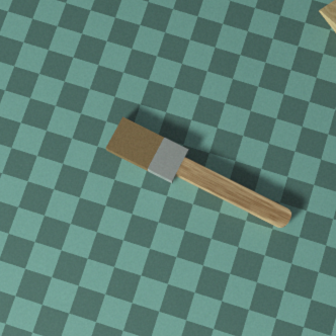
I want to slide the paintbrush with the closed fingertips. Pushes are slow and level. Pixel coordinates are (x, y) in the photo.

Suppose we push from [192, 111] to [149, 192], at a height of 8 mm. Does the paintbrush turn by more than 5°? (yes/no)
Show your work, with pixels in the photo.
In the photo, it goes mostly down.
The center of mass is at [187, 170].
The push's line passes left of the center of mass.
Pushing down, left of the center of mass, turns it counterclockwise.
Answer: yes
